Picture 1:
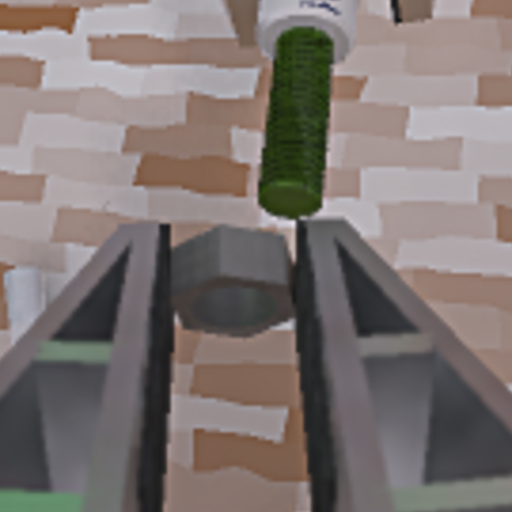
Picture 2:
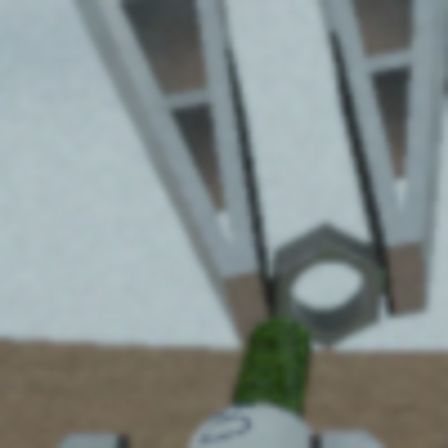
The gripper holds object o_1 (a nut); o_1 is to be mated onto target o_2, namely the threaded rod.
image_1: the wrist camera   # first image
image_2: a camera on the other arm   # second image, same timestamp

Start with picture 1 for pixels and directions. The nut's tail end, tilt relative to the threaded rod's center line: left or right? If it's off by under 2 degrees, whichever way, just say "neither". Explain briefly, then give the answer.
Leading end at (233, 256)
10 mm back along its center line: (235, 360)
If it were straight, that would be at (217, 362)
The difference has a component of 16.8 px right
At about 12.67 px/mm, that's 16.8 / 12.67 = 1.3 mm
Its tail end leans asin(1.3 / 10) = 7° that way, so its leading end points left
Final answer: Right

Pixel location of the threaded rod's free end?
(289, 203)

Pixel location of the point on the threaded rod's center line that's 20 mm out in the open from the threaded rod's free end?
(265, 411)

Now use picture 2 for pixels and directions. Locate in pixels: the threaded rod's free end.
(279, 345)

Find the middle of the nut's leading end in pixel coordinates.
(329, 298)

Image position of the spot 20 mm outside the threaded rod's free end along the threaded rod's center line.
(297, 255)

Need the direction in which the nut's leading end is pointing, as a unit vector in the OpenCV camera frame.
[-0.04, 0.23, -0.97]

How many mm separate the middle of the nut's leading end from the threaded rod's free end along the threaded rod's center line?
6.5 mm

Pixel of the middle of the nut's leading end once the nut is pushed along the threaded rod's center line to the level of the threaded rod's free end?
(325, 329)

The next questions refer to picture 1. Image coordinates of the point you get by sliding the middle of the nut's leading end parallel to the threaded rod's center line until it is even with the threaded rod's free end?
(241, 193)

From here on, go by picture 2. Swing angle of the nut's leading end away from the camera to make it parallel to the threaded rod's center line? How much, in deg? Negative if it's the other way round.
0
